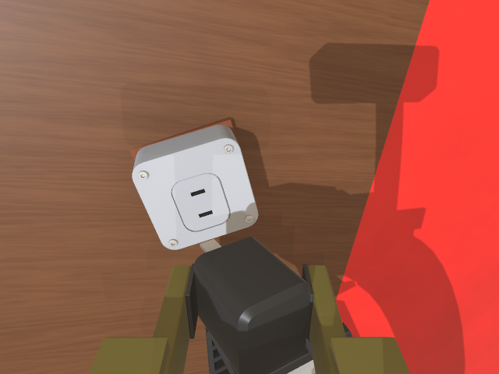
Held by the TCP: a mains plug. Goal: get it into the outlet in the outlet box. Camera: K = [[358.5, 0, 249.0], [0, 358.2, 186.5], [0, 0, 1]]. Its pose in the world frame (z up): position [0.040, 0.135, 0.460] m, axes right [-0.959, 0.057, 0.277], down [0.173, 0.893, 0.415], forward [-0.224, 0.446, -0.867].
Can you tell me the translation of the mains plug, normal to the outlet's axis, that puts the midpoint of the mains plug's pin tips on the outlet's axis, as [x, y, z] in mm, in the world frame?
[-0.9, -5.4, 0.2]
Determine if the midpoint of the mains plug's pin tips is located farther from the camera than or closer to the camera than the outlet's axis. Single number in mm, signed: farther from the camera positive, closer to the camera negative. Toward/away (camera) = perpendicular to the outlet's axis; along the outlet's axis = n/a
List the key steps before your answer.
Tip at (207, 255), outlet at (201, 203)
Gap along the axis ≈ 34.2 mm
Pushed straight in, it lands at (201, 213)
Its miss has a component of 9.5 px farther from the camera
Scale that way ≈ 1.75 px/mm
Offset = 9.5 / 1.75 = 5.4 mm
Answer: +5.4
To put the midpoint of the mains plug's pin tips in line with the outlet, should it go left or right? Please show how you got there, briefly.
Tip at (207, 255), outlet at (201, 203)
Gap along the axis ≈ 34.2 mm
Pushed straight in, it lands at (201, 213)
Its miss has a component of 2.0 px left
Scale that way ≈ 2.05 px/mm
Offset = 2.0 / 2.05 = 1.0 mm
Answer: right
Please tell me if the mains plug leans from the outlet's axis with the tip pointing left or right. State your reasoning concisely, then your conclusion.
Tip at (207, 255)
30 mm back along its center line: (245, 298)
If it were straight, that would be at (215, 309)
The difference has a component of 31.9 px right
At about 2.92 px/mm, that's 31.9 / 2.92 = 10.9 mm
Its rear end leans asin(10.9 / 30) = 21° that way, so its tip points left
Answer: left
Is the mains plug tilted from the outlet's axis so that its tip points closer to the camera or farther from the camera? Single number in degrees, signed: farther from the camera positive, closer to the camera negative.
0
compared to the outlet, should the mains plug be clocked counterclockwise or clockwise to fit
counterclockwise
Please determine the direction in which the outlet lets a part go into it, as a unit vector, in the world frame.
[-0.09, -0.02, -1.00]
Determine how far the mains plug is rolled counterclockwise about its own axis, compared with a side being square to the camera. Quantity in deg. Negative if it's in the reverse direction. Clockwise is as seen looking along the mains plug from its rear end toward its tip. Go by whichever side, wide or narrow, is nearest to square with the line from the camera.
-29
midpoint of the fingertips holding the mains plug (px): (249, 285)
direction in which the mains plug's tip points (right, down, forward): [-0.54, -0.36, 0.77]
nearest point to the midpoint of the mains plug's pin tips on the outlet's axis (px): (208, 244)
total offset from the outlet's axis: 5.5 mm
